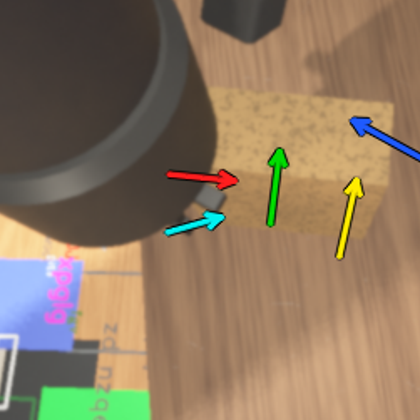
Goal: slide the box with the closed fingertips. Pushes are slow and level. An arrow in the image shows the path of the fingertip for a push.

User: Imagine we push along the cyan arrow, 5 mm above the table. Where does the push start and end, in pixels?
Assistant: From [167, 232] to [221, 217]

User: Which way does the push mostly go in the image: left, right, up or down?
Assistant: right

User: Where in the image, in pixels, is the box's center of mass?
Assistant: [284, 172]

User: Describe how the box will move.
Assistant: It slides along with almost no turn.
